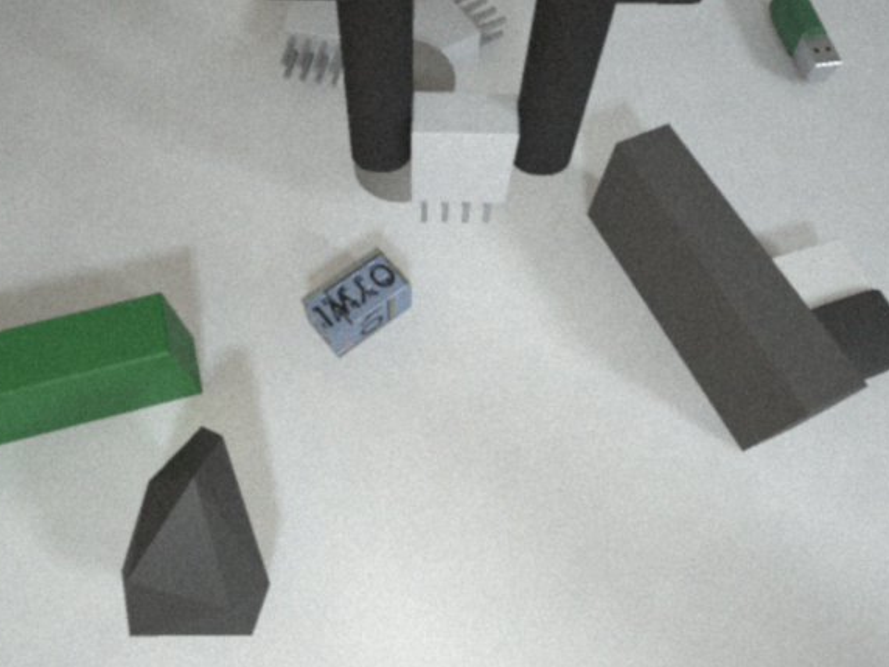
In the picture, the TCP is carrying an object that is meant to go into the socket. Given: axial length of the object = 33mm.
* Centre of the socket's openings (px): (356, 290)
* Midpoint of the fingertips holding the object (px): (459, 157)
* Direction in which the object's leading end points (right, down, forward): [0.01, 0.38, 0.93]
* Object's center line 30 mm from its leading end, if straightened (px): (463, 124)
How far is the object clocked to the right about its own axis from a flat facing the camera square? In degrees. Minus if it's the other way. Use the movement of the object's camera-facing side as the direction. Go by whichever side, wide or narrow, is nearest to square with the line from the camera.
+5
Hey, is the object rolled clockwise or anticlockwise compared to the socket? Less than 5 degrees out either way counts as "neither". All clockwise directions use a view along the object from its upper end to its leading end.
Clockwise
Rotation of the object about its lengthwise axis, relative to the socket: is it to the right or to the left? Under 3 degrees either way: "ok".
Left
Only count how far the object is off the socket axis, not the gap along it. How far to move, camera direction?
17.2 mm toward the camera.
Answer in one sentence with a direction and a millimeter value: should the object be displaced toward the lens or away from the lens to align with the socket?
It should be displaced 17.2 mm toward the lens.
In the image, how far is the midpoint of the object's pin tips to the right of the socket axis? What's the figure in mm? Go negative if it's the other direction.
+24.9
